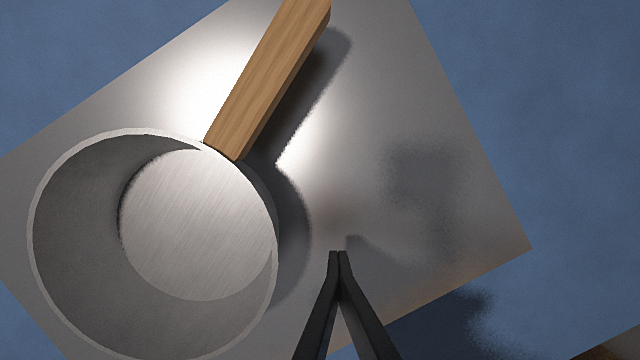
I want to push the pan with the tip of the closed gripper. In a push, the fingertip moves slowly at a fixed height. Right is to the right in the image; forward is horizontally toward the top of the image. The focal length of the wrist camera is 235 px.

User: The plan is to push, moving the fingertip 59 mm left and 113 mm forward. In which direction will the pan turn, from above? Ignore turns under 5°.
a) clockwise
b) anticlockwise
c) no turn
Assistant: b
